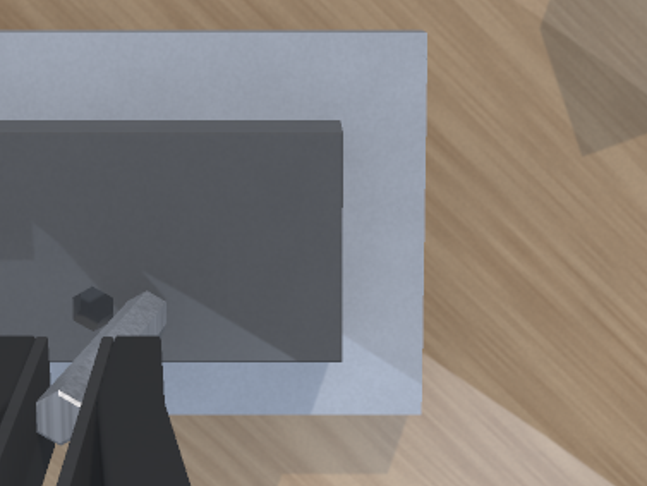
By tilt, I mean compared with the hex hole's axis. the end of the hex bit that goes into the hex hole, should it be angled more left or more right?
left

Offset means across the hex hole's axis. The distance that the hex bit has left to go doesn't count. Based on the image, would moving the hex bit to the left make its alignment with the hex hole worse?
No

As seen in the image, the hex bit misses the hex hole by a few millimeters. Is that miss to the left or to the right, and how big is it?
To the right, 9 mm
